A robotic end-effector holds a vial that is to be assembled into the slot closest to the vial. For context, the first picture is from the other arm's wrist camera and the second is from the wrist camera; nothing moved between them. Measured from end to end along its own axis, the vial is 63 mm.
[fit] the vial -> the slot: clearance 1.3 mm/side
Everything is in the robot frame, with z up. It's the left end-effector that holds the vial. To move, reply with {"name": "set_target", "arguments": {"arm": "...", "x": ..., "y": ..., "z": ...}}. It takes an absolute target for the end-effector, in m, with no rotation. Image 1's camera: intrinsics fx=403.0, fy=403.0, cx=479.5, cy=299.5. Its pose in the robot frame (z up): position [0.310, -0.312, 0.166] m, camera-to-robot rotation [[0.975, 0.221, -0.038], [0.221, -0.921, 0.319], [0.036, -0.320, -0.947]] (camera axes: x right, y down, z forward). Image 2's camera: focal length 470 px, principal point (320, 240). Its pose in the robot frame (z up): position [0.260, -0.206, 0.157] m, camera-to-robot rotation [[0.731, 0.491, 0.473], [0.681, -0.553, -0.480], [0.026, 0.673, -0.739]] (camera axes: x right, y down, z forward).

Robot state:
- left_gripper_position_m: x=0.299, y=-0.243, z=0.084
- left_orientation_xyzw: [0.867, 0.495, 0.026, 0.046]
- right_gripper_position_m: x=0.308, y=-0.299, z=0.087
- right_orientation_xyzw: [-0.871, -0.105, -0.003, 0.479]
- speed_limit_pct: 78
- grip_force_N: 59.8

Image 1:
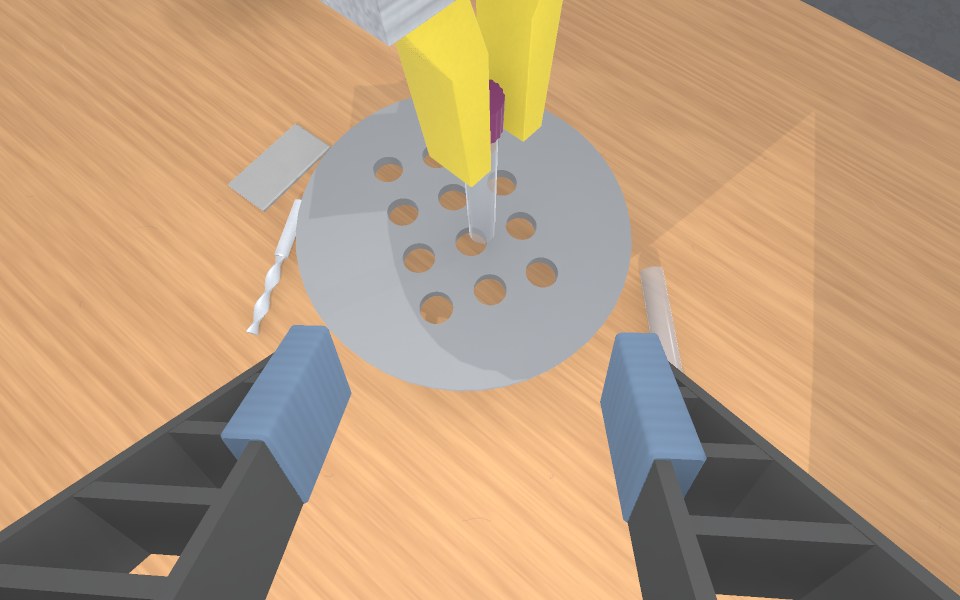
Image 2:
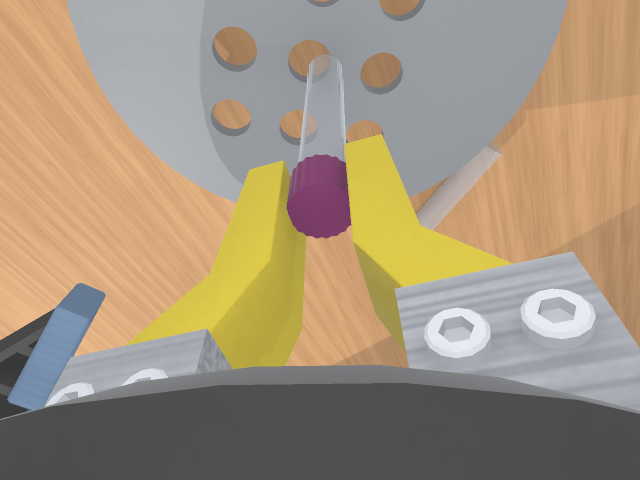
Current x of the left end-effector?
0.299 m

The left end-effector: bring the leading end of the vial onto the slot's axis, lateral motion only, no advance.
{"name": "set_target", "arguments": {"arm": "left", "x": 0.295, "y": -0.245, "z": 0.084}}

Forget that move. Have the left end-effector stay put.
{"name": "set_target", "arguments": {"arm": "left", "x": 0.299, "y": -0.243, "z": 0.084}}
